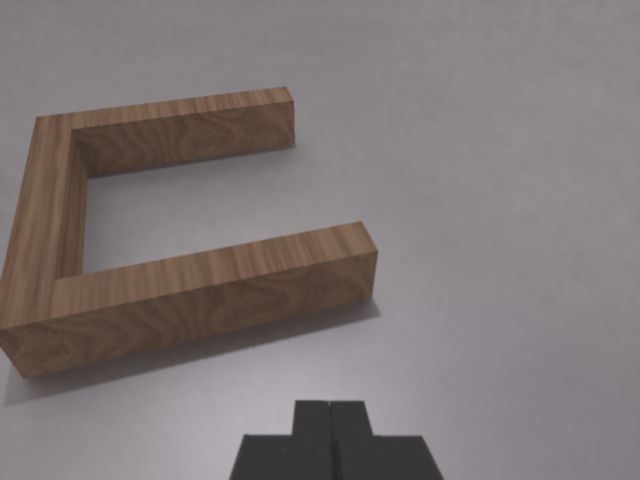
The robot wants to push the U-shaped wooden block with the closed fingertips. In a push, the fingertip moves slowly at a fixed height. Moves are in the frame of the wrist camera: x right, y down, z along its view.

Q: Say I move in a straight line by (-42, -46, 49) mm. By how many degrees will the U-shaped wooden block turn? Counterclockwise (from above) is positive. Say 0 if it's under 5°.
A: 0
